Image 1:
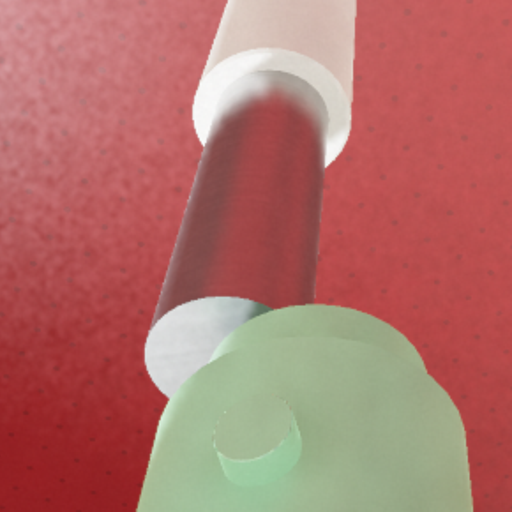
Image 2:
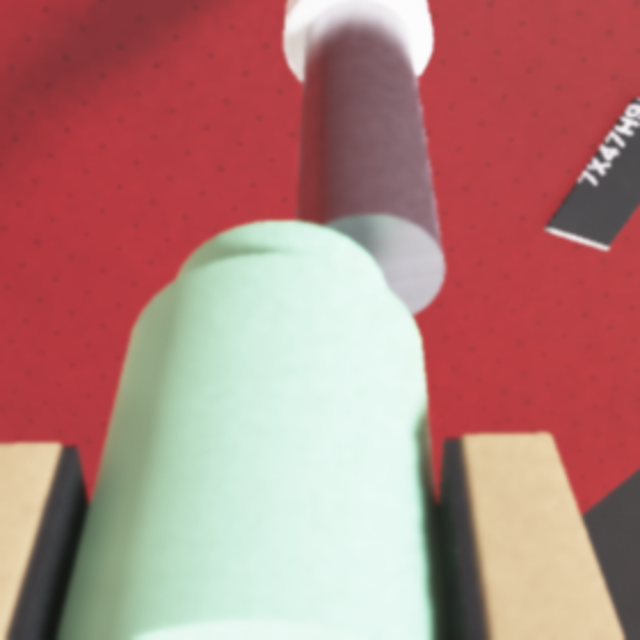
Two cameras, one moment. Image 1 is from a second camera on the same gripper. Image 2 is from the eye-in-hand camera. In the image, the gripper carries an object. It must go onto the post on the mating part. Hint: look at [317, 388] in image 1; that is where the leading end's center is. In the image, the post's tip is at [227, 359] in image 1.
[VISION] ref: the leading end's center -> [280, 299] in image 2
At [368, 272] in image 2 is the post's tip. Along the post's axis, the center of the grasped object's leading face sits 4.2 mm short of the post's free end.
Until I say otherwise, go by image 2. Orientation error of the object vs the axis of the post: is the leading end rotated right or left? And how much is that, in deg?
0°

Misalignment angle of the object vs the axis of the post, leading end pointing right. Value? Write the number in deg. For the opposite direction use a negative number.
0

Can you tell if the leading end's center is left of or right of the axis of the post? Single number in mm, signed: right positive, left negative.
-10.5

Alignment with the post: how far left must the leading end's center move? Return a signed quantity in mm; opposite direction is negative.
-10.5

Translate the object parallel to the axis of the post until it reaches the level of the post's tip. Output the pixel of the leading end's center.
[282, 272]

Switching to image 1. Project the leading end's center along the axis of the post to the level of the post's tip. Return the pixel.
[319, 360]

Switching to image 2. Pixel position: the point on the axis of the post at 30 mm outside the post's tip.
[379, 523]

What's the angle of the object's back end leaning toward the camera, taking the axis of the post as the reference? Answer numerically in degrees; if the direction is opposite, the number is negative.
0

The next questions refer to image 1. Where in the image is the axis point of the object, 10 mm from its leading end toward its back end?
[311, 465]

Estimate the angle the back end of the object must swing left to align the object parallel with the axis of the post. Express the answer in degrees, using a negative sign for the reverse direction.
0

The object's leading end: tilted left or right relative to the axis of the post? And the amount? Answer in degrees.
0°
